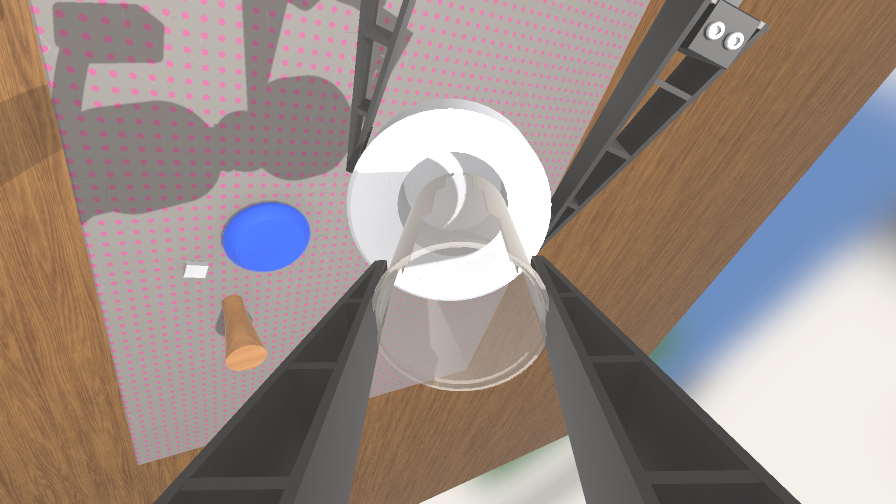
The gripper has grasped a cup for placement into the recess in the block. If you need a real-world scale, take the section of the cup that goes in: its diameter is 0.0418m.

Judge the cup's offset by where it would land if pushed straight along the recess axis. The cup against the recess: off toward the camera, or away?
away
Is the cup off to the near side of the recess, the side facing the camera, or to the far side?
far
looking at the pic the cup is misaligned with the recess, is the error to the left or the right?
to the right
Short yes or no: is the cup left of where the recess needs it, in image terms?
No
